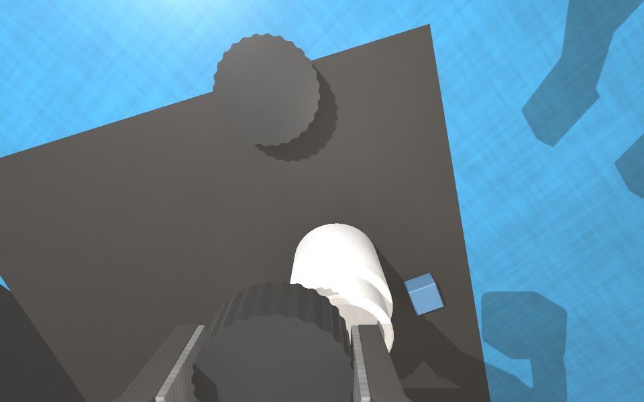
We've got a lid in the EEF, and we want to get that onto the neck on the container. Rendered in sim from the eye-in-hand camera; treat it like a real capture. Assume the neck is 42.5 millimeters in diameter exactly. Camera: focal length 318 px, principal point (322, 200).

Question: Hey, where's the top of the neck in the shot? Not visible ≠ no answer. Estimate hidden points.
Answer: (342, 340)
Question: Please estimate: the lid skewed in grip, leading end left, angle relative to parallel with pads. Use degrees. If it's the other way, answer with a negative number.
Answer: 1.5
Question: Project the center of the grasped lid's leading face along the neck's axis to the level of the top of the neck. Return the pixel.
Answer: (284, 315)
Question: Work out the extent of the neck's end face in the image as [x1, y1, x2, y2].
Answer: [292, 297, 391, 378]
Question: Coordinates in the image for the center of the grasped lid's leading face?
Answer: (279, 342)
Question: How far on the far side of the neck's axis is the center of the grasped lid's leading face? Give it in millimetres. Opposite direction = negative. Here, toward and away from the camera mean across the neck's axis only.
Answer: -11.1
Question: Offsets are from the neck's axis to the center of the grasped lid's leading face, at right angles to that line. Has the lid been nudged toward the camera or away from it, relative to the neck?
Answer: Toward it
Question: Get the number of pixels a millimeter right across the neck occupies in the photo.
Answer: 2.4
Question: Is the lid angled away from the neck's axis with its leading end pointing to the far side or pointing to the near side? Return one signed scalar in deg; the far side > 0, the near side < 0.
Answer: 1.4
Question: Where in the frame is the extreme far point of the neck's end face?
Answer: (339, 378)
